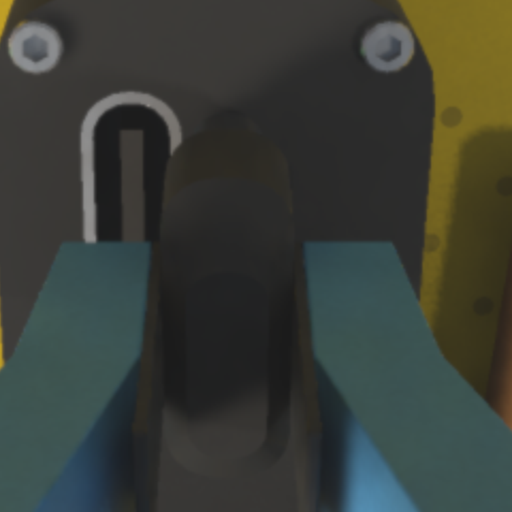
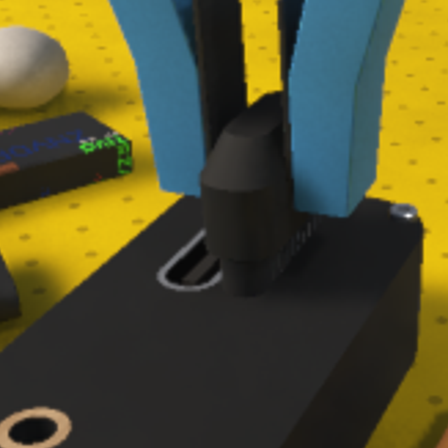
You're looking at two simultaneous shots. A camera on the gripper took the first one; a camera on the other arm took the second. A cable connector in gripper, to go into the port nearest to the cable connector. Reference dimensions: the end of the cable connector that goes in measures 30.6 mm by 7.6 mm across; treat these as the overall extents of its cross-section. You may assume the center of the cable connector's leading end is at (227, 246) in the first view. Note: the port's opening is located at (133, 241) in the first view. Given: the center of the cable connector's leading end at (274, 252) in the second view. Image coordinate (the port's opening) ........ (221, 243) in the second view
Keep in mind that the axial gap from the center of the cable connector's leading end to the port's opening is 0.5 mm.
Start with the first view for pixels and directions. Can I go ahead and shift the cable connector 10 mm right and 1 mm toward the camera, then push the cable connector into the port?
Not yet. That move goes the wrong way. Tilt the cable connector's rear end 2 degrees right, pivoting on its leading end. Shift the cable connector 10 mm left and 1 mm toward the camera. Then slide it straight in.
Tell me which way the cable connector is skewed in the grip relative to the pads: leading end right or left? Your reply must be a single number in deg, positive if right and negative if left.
0
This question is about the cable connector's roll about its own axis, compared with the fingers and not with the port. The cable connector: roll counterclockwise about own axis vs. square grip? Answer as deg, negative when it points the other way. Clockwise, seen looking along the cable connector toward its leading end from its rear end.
0
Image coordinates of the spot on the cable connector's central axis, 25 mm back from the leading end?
(227, 366)
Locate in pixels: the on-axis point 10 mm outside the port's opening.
(131, 282)
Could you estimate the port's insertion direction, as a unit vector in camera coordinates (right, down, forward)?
[-0.04, -0.46, 0.89]
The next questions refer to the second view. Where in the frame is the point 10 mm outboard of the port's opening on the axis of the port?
(219, 190)
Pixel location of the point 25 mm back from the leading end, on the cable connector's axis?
(266, 115)
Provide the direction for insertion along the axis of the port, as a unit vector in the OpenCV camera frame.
[-0.06, 0.88, 0.47]
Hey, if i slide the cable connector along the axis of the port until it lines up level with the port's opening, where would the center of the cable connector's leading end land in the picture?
(274, 255)
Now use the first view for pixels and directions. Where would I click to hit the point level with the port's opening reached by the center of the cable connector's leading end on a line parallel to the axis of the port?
(227, 244)
